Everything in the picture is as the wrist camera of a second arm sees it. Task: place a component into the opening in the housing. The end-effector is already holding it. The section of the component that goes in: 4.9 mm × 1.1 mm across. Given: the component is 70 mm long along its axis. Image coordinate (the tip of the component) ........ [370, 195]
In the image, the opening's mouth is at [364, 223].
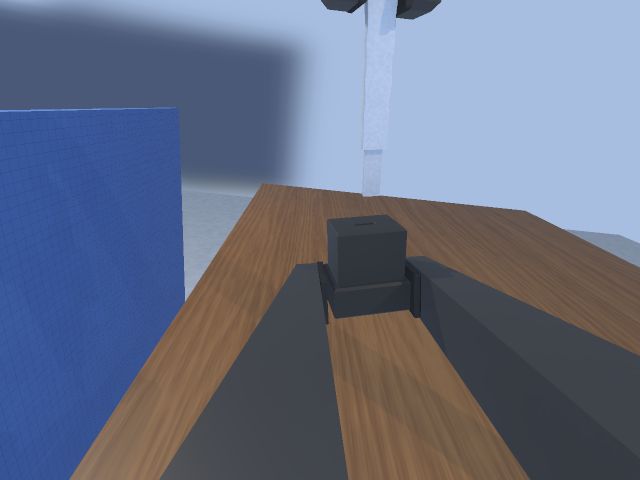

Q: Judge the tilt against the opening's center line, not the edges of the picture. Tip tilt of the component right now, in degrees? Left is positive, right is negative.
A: +1.8°
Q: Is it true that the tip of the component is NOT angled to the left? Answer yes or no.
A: no
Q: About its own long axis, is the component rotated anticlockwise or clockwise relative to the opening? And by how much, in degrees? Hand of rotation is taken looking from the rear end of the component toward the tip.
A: Hard to tell from this view: probably between 10.0 degrees clockwise and 18.0 degrees anticlockwise. I'd look again from closer, or from another side.
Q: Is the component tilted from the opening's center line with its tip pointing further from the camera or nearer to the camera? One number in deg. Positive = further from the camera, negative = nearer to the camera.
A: 5.8
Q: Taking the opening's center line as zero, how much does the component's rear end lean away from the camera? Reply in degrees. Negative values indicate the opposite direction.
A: -5.8
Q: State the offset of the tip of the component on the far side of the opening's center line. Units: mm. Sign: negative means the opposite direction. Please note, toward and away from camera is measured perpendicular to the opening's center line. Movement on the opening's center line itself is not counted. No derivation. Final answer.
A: 8
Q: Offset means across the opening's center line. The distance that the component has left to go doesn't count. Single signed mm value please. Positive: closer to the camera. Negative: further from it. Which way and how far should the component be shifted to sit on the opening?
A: 8
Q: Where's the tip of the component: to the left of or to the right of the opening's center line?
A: Right
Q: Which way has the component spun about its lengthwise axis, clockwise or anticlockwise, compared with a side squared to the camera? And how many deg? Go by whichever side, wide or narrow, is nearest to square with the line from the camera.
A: Hard to tell from this view: probably between 5.0 degrees clockwise and 22.0 degrees anticlockwise. I'd look again from closer, or from another side.
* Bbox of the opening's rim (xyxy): [354, 221, 375, 225]
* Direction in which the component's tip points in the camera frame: [0.02, 0.89, 0.45]
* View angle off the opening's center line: 71.9 degrees
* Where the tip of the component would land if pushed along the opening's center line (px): [370, 215]
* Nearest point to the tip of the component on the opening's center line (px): [365, 202]
